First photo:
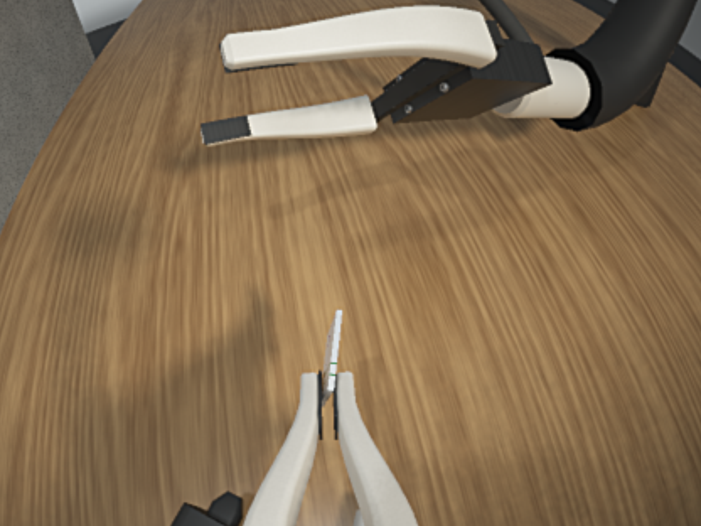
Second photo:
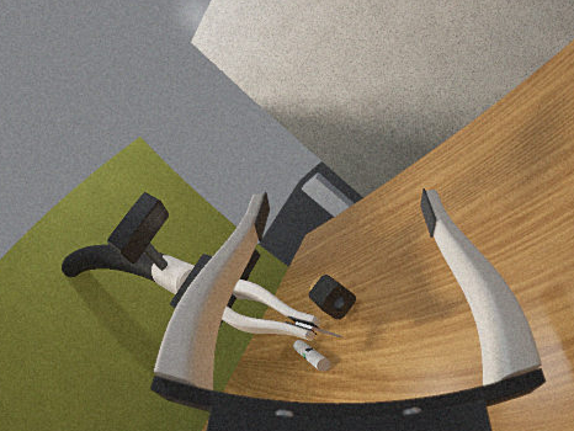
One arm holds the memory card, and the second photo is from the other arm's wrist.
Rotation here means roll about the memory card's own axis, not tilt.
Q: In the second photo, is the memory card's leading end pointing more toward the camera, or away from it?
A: toward

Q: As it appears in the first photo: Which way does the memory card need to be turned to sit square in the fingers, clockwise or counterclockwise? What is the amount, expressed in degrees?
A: counterclockwise, 9°

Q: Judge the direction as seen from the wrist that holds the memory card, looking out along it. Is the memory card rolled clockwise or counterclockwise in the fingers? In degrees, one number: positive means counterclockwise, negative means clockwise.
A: -9
